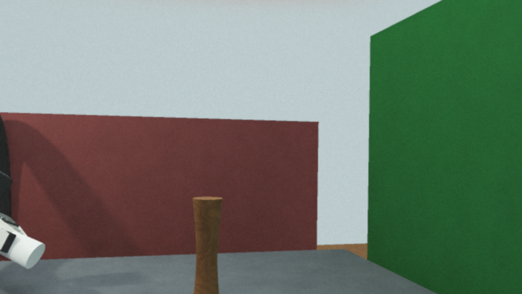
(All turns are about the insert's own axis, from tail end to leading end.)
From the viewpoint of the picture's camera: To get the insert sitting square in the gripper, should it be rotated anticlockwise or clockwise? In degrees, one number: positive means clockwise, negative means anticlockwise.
-10

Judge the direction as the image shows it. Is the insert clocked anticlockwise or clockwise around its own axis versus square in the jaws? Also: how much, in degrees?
10° clockwise
